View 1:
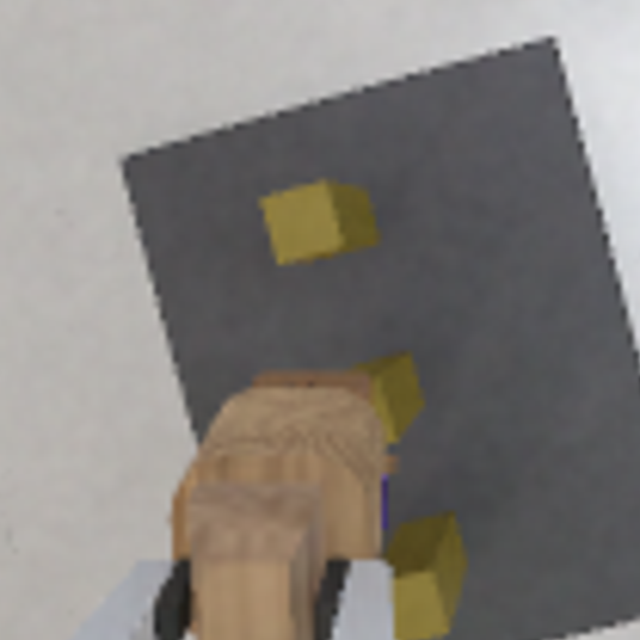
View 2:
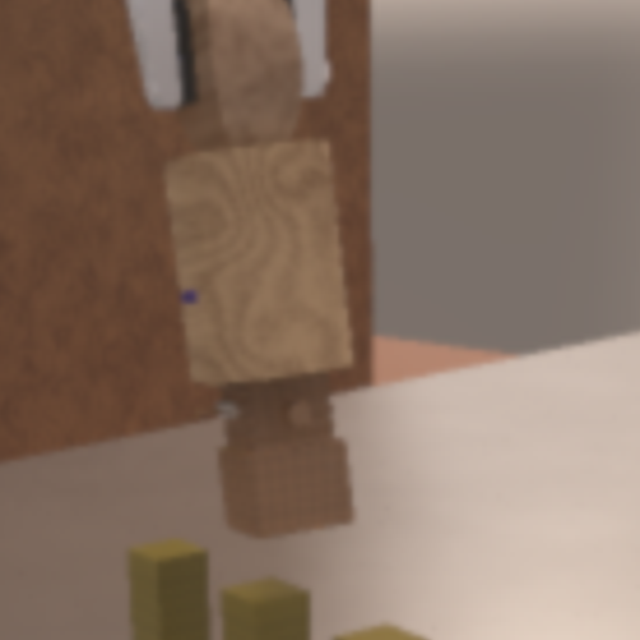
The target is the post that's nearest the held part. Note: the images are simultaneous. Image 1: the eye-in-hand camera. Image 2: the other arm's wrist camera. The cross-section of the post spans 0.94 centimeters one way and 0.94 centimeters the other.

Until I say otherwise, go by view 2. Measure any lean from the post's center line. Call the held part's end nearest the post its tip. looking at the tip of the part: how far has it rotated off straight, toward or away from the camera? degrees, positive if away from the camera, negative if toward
-6°
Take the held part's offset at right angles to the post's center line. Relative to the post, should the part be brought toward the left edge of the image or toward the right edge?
It should be brought toward the left edge.
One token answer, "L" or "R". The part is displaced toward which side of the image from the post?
R
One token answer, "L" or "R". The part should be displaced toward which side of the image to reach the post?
L
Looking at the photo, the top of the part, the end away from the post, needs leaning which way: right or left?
right
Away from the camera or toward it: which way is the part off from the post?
away
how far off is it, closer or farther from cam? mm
farther, 1.7 mm
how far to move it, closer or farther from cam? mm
closer, 1.7 mm
